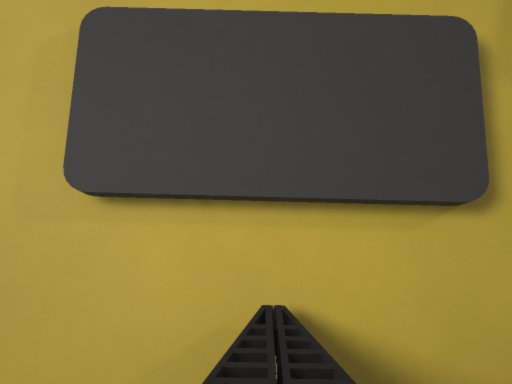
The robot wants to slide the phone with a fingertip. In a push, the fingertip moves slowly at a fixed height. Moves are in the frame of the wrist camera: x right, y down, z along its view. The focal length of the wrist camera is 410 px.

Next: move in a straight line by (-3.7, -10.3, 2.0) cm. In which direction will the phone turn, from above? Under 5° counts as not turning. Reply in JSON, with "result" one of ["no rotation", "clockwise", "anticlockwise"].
{"result": "clockwise"}

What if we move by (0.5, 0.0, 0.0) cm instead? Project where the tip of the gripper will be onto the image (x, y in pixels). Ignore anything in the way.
(287, 317)
